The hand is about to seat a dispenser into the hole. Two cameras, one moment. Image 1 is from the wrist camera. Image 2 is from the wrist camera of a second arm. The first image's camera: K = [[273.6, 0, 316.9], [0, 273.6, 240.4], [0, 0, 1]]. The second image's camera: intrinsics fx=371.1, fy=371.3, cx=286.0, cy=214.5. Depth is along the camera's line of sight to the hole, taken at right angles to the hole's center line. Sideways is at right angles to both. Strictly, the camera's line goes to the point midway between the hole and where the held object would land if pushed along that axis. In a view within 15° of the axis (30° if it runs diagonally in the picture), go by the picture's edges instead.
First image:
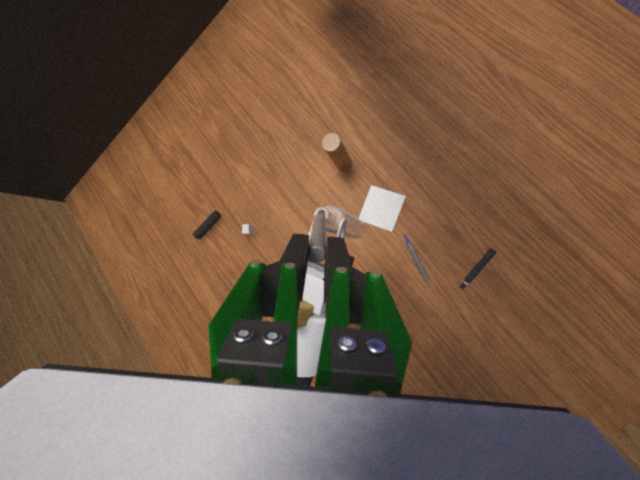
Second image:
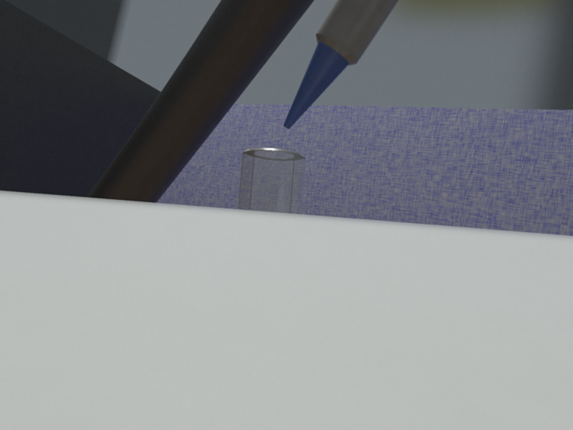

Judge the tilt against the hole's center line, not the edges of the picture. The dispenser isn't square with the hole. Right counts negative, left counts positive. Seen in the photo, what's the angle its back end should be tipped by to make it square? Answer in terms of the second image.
29°
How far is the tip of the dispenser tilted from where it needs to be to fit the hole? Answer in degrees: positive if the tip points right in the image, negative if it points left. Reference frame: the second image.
-29°
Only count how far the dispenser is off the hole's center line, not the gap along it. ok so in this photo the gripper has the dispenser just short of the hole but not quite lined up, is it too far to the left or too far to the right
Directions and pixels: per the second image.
too far to the right
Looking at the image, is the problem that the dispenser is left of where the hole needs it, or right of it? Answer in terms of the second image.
It's right of it.
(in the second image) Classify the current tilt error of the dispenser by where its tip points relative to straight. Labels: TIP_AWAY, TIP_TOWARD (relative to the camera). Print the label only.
TIP_AWAY
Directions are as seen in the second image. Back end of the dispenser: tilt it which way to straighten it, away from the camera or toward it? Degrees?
Away from the camera, 19°
